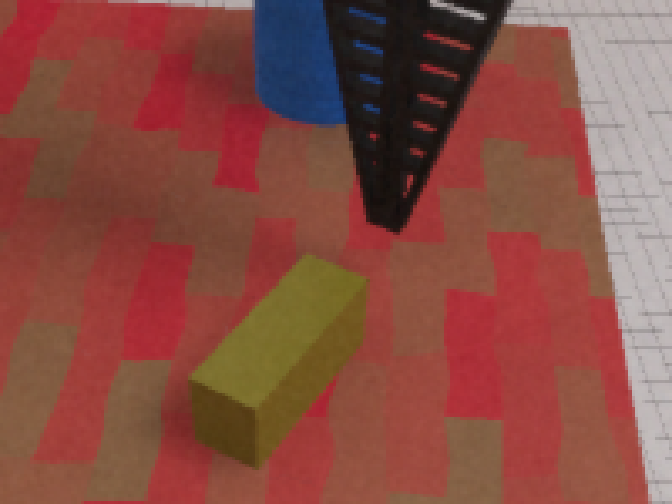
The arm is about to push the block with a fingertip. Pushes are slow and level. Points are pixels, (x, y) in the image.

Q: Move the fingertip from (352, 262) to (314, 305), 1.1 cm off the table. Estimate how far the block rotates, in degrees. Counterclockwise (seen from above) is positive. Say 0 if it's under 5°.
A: 0
